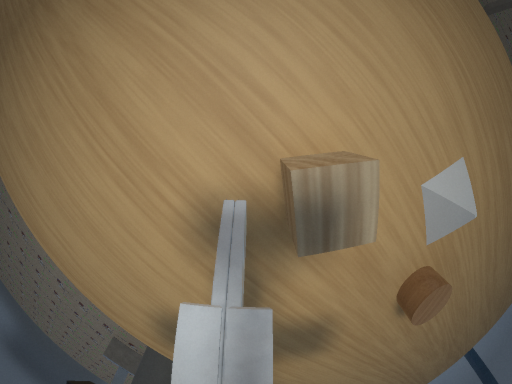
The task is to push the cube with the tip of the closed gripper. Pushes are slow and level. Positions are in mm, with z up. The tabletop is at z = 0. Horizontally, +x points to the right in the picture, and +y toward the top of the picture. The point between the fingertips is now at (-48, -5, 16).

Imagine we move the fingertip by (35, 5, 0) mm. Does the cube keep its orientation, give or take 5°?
Yes.

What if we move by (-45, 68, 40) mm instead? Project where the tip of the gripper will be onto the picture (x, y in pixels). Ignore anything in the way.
(103, 62)

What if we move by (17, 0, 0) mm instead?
(268, 207)

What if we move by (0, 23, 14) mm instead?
(231, 167)
